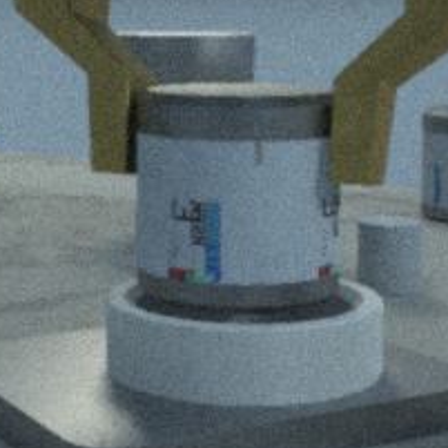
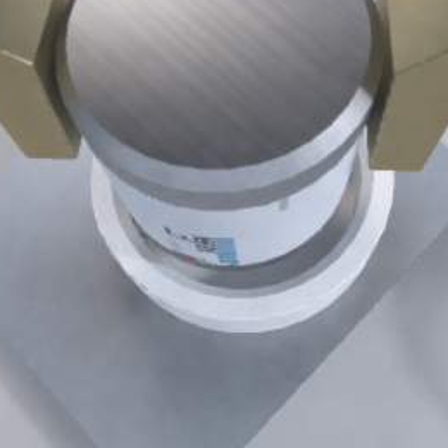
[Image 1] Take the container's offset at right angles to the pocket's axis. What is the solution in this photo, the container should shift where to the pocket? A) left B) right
B
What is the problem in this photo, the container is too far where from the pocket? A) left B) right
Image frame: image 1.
A
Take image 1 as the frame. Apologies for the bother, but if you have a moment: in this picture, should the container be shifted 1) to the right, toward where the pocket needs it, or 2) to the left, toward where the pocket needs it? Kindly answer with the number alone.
1
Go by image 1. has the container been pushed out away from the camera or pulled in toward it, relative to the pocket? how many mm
pushed out away from the camera, 0.8 mm
